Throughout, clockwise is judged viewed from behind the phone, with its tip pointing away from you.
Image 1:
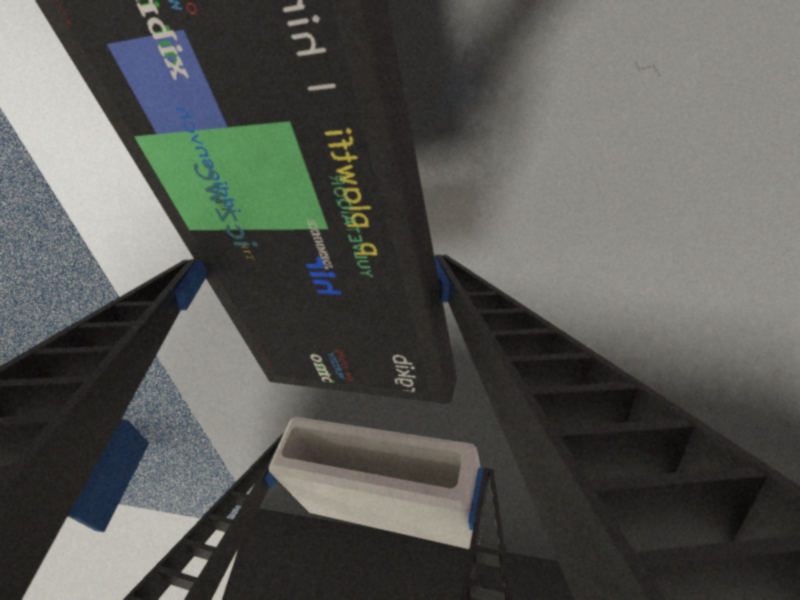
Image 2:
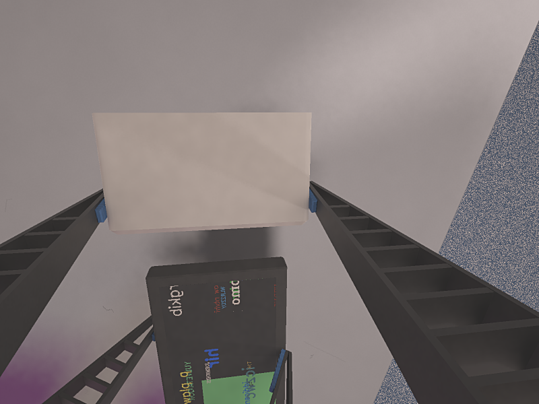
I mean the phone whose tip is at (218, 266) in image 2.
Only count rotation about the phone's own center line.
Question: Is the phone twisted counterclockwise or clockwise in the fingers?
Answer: clockwise
